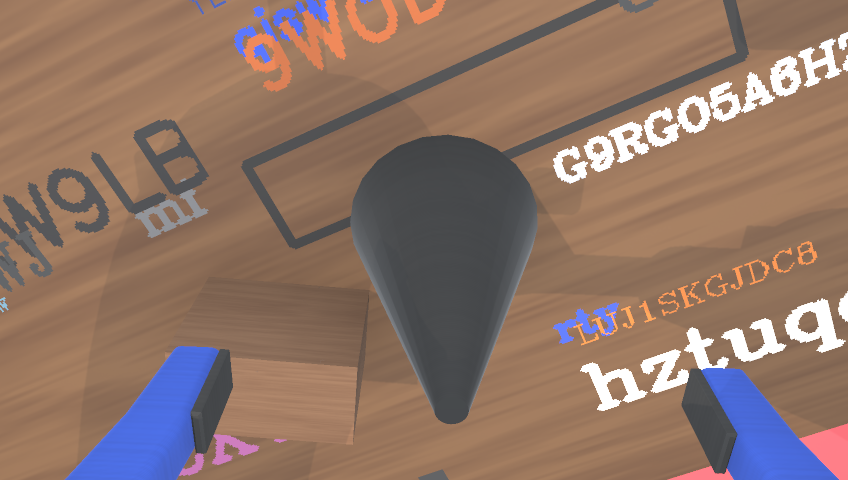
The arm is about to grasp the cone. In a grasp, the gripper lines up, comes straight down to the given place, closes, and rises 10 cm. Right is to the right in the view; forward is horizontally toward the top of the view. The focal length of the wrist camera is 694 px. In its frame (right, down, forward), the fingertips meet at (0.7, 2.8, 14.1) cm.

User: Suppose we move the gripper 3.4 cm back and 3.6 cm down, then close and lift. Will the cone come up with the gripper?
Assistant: No.

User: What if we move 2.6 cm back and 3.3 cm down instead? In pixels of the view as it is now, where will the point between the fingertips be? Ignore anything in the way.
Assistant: (452, 378)

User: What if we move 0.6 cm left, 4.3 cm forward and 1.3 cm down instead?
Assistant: (431, 152)

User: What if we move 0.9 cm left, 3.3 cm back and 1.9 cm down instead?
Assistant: (419, 439)

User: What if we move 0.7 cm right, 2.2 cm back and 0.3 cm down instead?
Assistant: (489, 448)
